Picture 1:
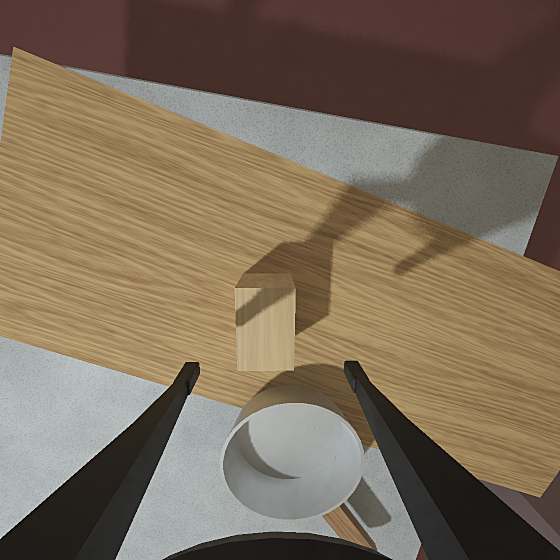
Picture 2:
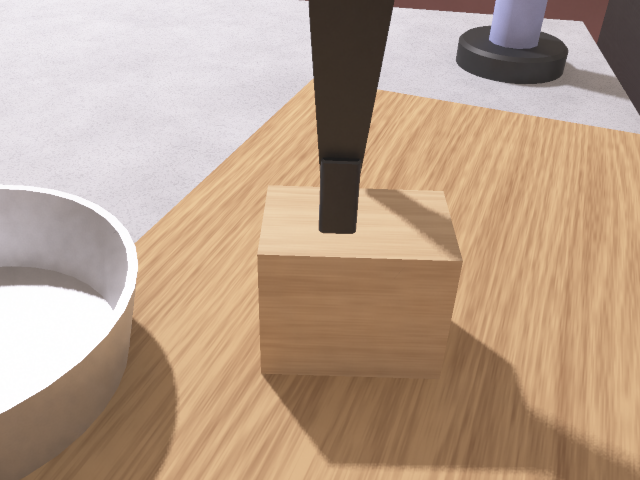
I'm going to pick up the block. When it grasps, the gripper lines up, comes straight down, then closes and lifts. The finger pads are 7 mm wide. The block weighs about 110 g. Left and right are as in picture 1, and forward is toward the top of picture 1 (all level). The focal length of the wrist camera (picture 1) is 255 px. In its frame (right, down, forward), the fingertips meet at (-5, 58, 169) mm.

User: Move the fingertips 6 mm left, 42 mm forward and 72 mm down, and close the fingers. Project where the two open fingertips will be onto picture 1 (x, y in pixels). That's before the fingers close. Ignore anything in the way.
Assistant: (212, 281) and (317, 281)

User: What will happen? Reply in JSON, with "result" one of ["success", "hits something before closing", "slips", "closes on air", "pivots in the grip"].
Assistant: {"result": "success"}

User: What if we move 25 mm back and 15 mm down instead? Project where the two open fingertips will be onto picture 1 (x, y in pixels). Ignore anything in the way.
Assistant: (207, 387) and (336, 385)

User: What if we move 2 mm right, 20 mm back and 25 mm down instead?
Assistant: (213, 373) and (336, 372)

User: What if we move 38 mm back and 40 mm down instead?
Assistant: (216, 382) and (328, 381)

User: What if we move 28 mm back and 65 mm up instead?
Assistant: (163, 509) and (379, 503)
